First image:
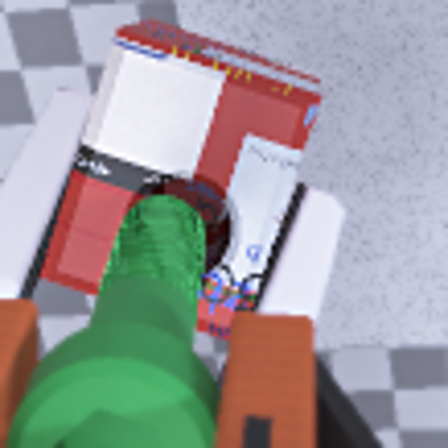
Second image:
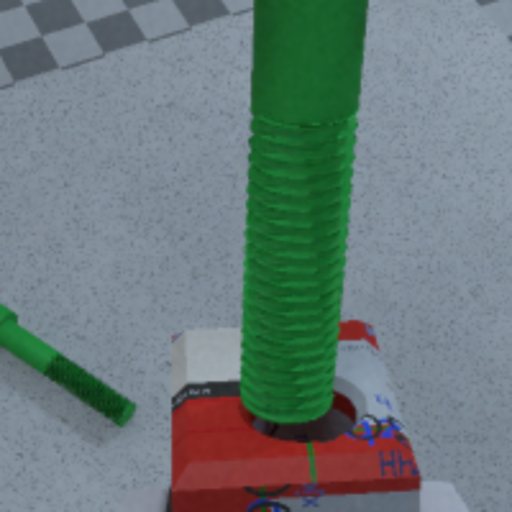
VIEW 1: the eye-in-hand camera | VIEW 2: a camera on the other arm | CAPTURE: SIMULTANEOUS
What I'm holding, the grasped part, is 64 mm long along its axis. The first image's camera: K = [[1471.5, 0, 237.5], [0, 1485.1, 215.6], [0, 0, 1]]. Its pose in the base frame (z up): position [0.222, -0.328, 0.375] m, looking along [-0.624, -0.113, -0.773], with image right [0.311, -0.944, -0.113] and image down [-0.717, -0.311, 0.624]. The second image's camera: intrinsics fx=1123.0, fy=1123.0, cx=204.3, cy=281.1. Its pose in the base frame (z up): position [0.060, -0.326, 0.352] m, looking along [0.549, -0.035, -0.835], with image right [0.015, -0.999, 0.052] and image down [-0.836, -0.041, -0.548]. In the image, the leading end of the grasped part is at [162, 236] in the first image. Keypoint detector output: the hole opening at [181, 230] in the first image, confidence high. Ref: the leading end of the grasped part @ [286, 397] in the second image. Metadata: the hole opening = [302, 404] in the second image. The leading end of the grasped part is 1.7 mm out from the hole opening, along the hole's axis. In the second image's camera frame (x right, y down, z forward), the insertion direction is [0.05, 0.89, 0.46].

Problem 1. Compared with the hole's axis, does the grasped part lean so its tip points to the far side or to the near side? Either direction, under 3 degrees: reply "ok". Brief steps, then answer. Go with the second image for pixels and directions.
If it were straight, the grasped part would be seen about 57° from end-on
It's seen about 53° from end-on
Its rear end leans 57 - 53 = 4° to the near side, so its tip points to the far side
Answer: far side
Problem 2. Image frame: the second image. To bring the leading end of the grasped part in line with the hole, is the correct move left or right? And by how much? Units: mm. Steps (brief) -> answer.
Tip at [286, 397], hole at [302, 404]
Gap along the axis ≈ 1.7 mm
Pushed straight in, it lands at [286, 411]
Its miss has a component of 16.6 px left
Scale that way ≈ 9.52 px/mm
Offset = 16.6 / 9.52 = 1.7 mm
Answer: right, 1.7 mm
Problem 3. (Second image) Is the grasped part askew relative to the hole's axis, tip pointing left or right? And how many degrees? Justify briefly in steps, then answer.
Tip at [286, 397]
30 mm back along its center line: [302, 130]
If it were straight, that would be at [280, 123]
The difference has a component of 22.6 px right
At about 10.99 px/mm, that's 22.6 / 10.99 = 2.1 mm
Its rear end leans asin(2.1 / 30) = 4° that way, so its tip points left
Answer: left, 4 degrees
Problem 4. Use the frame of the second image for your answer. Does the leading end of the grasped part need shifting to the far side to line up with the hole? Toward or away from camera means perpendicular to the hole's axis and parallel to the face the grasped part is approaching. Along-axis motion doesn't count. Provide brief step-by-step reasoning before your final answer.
Tip at [286, 397], hole at [302, 404]
Gap along the axis ≈ 1.7 mm
Pushed straight in, it lands at [286, 411]
Its miss has a component of 6.2 px to the near side
Scale that way ≈ 5.3 px/mm
Offset = 6.2 / 5.3 = 1.2 mm
Answer: yes
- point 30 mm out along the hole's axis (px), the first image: [155, 283]
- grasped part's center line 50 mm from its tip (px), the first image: [128, 394]
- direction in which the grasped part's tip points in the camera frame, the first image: [0.00, -0.24, 0.97]
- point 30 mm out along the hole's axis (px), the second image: [299, 135]
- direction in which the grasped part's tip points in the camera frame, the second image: [-0.01, 0.86, 0.51]
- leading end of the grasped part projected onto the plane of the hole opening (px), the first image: [163, 233]
